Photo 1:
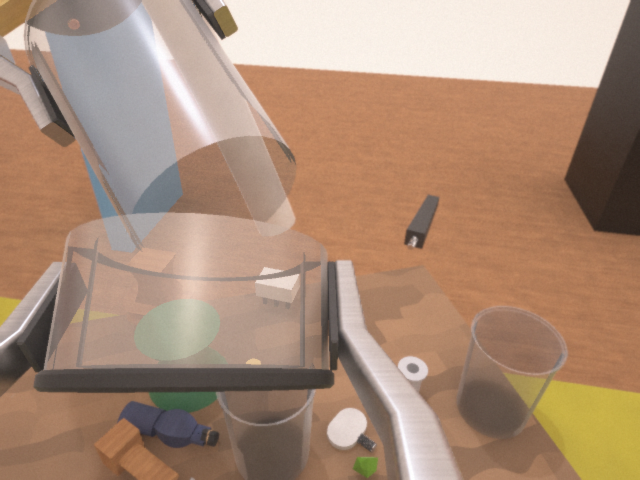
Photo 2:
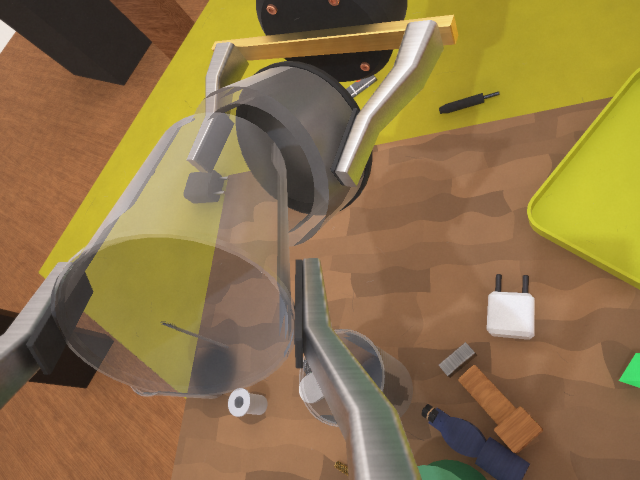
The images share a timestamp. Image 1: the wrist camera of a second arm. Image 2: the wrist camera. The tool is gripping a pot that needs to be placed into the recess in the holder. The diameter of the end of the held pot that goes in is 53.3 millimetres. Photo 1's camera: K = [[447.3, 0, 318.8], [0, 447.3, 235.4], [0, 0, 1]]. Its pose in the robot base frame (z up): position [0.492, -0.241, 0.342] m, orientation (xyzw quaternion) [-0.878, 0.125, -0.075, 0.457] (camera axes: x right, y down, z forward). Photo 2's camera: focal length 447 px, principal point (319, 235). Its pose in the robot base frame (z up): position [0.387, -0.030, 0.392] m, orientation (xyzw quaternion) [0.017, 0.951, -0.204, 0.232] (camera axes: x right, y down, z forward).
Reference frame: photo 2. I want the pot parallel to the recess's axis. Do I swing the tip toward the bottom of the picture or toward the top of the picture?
Down
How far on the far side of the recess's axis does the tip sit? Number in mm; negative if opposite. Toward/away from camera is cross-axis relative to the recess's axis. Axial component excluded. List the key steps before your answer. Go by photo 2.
Photo 2: tip at (221, 175), recess at (254, 173)
Photo 1: tip at (220, 204), recess at (205, 255)
Let g be the gap along the axis, d the offset away from photo 2's camera, and s the offset downward in photo 2
s ≈ -6.8 mm
In photo 2 it looks 11.7 mm out along the axis: 0.73 g + 0.68 d + 0.02 s = 11.7
In photo 1 it looks 3.1 mm across the axis (right is positive): 0.98 d - 0.22 s = 3.1
Solving: g = 14.7 mm, d = 1.6 mm
=> 1.6
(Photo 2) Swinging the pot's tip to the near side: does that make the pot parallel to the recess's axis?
Yes
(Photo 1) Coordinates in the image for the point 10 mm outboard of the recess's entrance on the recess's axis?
(207, 224)
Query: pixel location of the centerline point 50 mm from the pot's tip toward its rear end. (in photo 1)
(155, 97)
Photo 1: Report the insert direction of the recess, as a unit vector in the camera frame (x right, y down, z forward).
[0.01, 0.95, -0.30]
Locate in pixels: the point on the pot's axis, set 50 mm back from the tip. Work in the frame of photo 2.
(199, 253)
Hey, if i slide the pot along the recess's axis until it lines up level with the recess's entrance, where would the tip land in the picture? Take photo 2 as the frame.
(243, 161)
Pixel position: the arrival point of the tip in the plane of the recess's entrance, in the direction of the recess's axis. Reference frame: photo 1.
(216, 251)
